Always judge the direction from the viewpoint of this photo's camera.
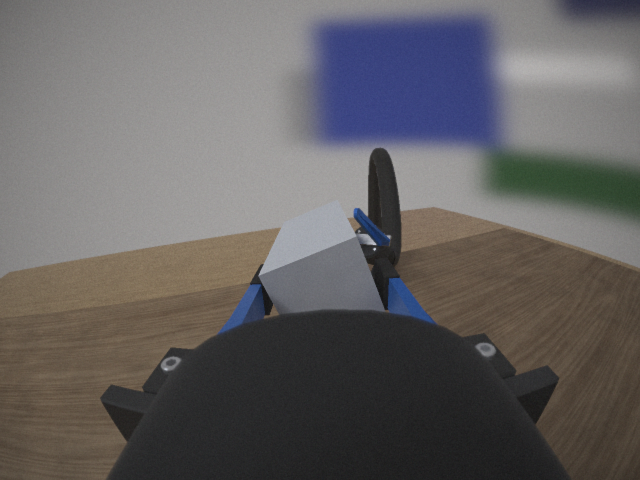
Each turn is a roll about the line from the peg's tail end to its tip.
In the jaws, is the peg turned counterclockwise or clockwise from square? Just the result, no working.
counterclockwise
